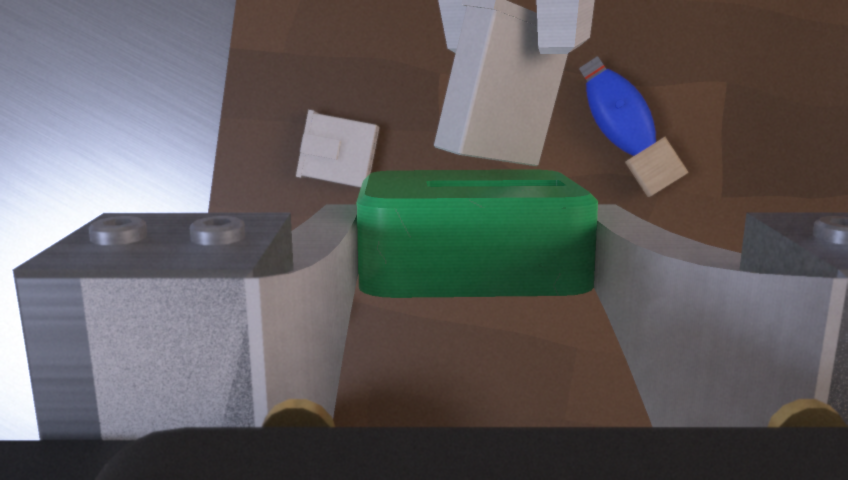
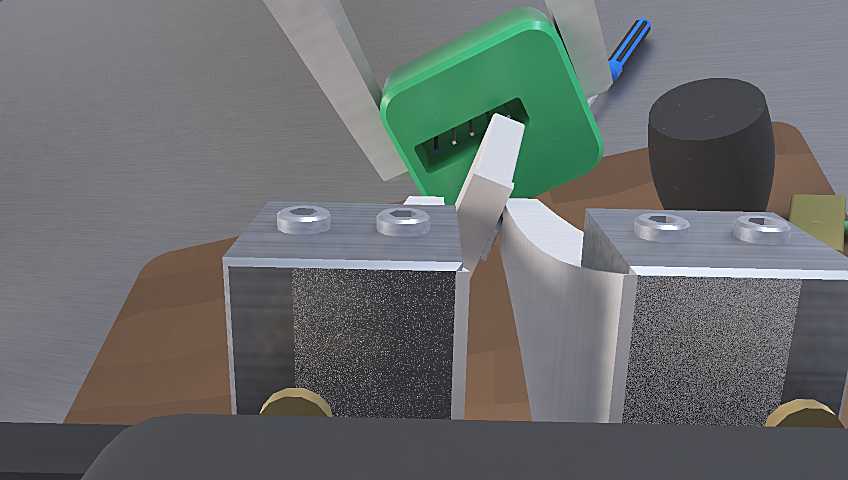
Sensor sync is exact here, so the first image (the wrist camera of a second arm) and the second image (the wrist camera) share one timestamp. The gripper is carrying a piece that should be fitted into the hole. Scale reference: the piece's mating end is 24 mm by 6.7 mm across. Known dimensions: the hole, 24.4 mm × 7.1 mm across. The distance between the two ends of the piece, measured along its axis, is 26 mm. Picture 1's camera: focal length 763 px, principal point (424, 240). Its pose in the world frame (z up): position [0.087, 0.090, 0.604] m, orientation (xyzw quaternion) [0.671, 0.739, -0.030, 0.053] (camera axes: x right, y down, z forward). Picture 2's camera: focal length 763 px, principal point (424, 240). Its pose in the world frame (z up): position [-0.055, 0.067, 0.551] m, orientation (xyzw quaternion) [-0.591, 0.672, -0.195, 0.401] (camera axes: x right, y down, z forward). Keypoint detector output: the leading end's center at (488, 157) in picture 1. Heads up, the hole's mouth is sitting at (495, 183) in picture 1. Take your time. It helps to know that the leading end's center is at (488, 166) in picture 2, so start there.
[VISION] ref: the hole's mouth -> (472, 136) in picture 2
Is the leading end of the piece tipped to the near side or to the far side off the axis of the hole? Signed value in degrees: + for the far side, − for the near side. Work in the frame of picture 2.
-5
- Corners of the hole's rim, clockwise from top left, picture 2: (412, 147), (519, 96), (533, 125), (427, 174)
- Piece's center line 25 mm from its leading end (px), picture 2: (469, 233)
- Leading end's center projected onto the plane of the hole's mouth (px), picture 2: (487, 159)
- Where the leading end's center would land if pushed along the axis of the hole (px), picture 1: (487, 178)
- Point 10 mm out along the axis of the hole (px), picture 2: (474, 153)
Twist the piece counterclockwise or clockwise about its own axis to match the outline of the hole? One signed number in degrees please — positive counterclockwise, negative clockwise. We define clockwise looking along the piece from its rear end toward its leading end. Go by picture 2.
-44
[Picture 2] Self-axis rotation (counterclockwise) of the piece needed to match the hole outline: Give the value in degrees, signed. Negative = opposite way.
-44
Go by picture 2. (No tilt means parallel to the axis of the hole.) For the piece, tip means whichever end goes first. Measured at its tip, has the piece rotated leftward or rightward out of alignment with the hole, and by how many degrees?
Rightward, 13°
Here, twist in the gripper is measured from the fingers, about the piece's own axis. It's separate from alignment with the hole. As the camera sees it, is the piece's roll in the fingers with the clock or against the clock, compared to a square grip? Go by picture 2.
with the clock
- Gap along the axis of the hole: 3.9 mm
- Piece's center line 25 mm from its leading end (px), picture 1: (522, 20)
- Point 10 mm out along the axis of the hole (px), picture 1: (496, 126)
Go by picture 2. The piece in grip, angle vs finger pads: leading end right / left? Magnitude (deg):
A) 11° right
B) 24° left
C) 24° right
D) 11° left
A
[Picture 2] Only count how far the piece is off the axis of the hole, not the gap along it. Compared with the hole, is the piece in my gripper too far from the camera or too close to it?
It's too far from the camera.
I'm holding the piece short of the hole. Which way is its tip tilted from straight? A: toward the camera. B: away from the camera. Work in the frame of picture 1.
A
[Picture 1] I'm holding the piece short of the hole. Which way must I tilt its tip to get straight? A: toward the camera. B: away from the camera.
B
